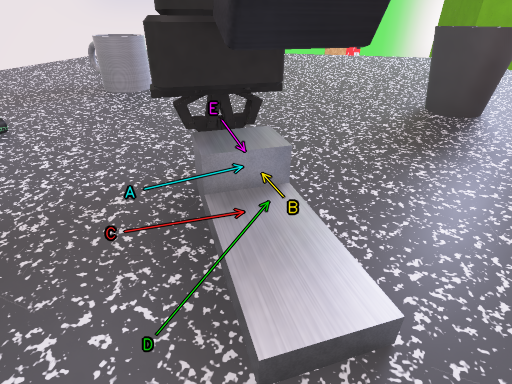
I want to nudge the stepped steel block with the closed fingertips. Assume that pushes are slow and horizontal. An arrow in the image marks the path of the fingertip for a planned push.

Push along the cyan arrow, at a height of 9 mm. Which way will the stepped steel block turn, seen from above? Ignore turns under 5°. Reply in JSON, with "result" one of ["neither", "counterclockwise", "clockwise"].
{"result": "clockwise"}

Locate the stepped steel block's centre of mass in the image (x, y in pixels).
(256, 204)
